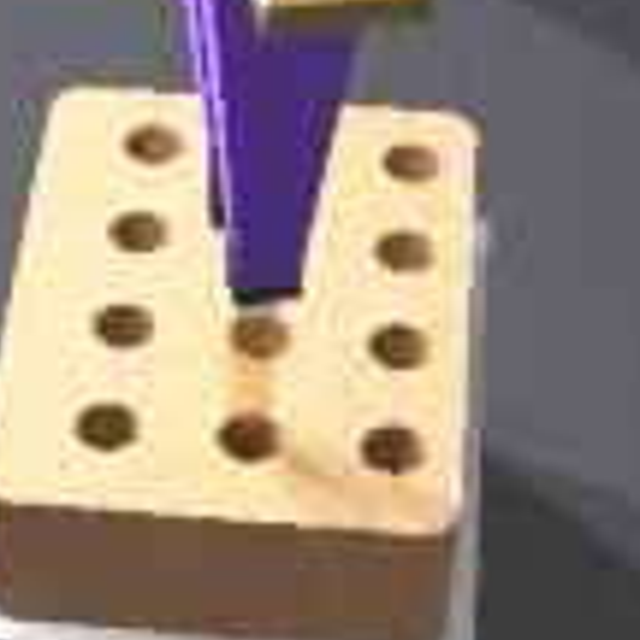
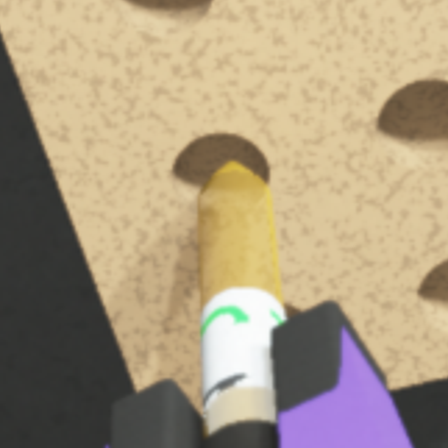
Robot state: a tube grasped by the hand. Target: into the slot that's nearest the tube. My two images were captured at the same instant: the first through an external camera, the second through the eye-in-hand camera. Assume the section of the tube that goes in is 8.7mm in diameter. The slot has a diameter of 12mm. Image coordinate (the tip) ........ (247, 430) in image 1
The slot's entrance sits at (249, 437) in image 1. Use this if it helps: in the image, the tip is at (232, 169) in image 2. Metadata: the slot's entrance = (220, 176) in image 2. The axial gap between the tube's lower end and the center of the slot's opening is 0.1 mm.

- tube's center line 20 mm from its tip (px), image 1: (249, 351)
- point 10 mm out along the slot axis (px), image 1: (251, 399)
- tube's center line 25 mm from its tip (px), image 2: (239, 284)
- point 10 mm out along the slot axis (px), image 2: (222, 219)
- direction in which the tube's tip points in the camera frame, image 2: [0.00, -0.58, 0.81]
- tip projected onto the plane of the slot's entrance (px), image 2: (232, 169)
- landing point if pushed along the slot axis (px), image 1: (247, 430)
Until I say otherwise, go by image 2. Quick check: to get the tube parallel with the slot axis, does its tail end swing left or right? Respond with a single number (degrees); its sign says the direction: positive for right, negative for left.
0
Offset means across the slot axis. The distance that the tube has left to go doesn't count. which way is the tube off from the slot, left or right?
right
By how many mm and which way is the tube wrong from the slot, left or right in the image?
1.5 mm right
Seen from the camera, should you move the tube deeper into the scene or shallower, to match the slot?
Deeper
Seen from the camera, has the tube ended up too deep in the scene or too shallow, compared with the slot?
Too shallow
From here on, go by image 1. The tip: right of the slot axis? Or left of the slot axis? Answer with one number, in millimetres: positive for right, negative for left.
-0.5
